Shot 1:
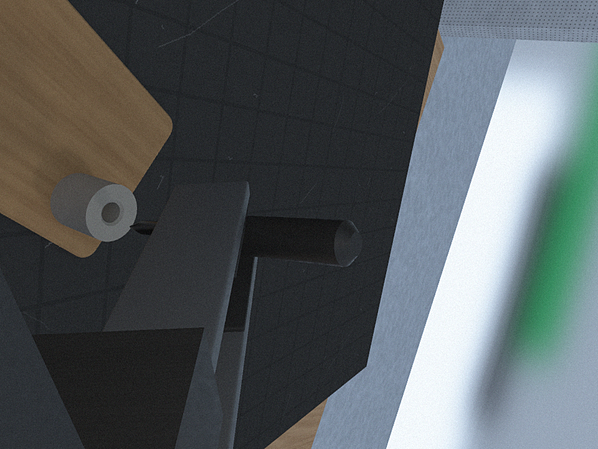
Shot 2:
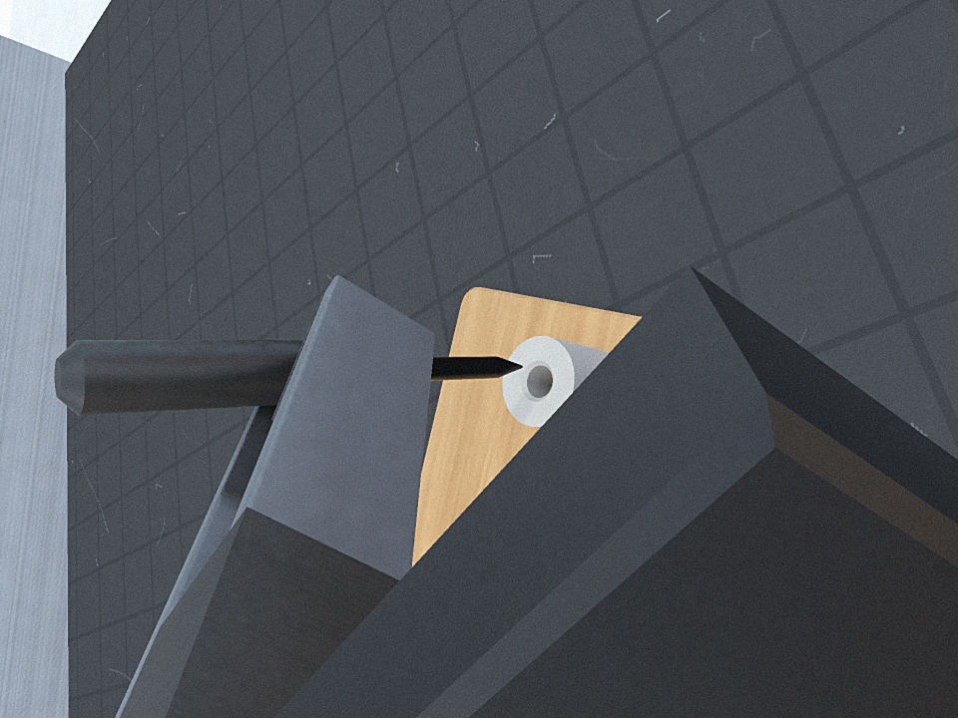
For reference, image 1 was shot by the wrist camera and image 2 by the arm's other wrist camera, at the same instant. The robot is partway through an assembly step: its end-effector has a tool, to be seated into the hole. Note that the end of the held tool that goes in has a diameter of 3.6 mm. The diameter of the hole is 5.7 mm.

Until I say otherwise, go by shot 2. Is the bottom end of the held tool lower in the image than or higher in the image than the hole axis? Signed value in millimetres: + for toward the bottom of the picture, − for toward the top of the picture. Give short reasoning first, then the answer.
Tip at (521, 366), hole at (536, 381)
Gap along the axis ≈ 6.4 mm
Pushed straight in, it lands at (545, 371)
Its miss has a component of 11.3 px toward the top of the picture
Scale that way ≈ 5.81 px/mm
Offset = 11.3 / 5.81 = 1.9 mm
=> -1.9

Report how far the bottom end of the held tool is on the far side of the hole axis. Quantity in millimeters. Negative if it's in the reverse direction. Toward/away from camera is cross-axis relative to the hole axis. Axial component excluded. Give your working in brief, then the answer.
Shot 2: tip at (521, 366), hole at (536, 381)
Shot 1: tip at (130, 226), hole at (112, 213)
Let g be the gap along the axis, d the offset away from shot 2's camera, and s the offset downward in shot 2
s ≈ -1.9 mm
In shot 2 it looks 2.9 mm out along the axis: 0.63 g + 0.78 d + 0.01 s = 2.9
In shot 1 it looks 1.7 mm across the axis (down is positive): -0.99 d - 0.16 s = 1.7
Solving: g = 6.4 mm, d = -1.4 mm
=> -1.4

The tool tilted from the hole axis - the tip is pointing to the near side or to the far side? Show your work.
If it were straight, the tool would be seen about 40° from end-on
It's seen about 49° from end-on
Its rear end leans 49 - 40 = 9° to the far side, so its tip points to the near side
=> Near side

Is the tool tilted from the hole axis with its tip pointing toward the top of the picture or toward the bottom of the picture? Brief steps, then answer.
Tip at (521, 366)
50 mm back along its center line: (218, 374)
If it were straight, that would be at (250, 314)
The difference has a component of 66.2 px toward the bottom of the picture
At about 8.23 px/mm, that's 66.2 / 8.23 = 8.0 mm
Its rear end leans asin(8.0 / 50) = 9° that way, so its tip points toward the top of the picture
=> Up

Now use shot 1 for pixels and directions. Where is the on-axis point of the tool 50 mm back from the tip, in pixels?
(278, 238)

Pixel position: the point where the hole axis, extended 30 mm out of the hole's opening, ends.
(192, 242)

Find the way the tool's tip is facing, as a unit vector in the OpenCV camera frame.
[-0.81, -0.05, 0.59]

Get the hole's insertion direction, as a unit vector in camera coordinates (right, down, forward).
[-0.83, -0.24, 0.50]

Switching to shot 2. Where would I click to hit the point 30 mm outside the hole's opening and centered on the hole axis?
(407, 358)

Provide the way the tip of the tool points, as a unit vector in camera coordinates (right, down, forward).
[0.80, -0.02, 0.60]

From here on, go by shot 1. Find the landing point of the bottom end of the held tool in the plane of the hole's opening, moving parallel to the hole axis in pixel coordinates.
(115, 220)
